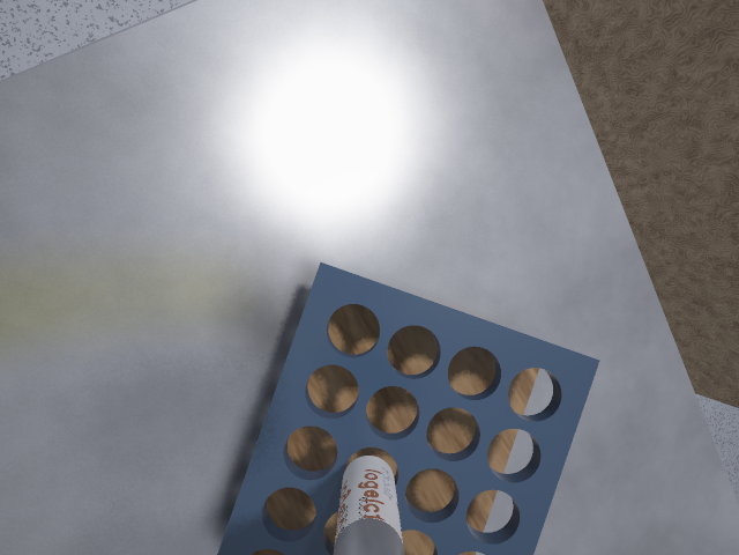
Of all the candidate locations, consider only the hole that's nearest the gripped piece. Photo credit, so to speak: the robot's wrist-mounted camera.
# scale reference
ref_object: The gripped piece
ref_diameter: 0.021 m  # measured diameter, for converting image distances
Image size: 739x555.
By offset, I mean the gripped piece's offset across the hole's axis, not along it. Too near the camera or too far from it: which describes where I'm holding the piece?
Too far from it.

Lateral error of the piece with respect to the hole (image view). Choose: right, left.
Left
